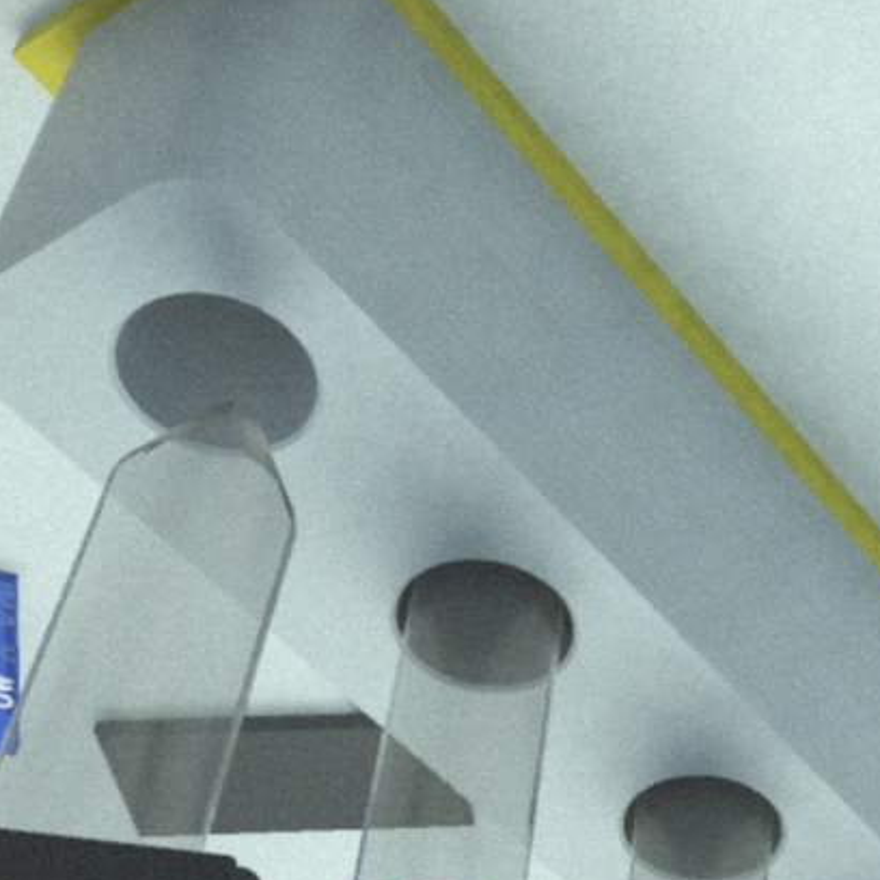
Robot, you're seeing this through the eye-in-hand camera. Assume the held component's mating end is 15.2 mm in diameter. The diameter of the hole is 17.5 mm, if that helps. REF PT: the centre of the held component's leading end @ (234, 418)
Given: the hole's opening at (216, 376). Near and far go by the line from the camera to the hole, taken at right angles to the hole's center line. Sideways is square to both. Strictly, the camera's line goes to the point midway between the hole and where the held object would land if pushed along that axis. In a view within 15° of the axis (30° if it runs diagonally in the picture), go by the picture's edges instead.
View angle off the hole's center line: 40.0 degrees
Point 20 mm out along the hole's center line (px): (169, 522)
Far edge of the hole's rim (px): (194, 446)
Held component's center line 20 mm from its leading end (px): (184, 563)
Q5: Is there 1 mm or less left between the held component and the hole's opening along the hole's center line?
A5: No
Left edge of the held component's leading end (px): (212, 410)
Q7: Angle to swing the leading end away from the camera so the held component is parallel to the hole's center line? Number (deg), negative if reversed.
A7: -2.9
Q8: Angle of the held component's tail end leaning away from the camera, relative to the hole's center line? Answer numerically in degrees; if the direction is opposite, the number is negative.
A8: -2.9
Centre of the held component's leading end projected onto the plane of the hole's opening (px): (255, 349)
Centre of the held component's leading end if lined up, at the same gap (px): (193, 446)
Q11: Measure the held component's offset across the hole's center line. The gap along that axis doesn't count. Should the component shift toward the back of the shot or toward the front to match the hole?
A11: Toward the back
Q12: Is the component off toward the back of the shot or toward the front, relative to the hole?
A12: Toward the front
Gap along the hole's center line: 10 mm
